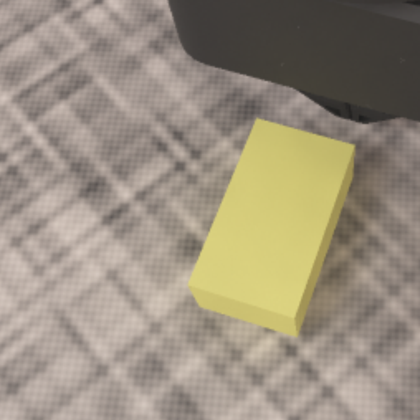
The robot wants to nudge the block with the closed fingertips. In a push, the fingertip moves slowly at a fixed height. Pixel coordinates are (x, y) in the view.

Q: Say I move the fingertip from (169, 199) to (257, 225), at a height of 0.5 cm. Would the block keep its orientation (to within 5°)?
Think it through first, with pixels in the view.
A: In the view, it goes mostly right.
The center of mass is at (276, 226). Projected to the push's height, it's at (277, 231).
The push's line passes through the center of mass.
Pushing right, through the center of mass, slides it with almost no turn.
Answer: Yes.
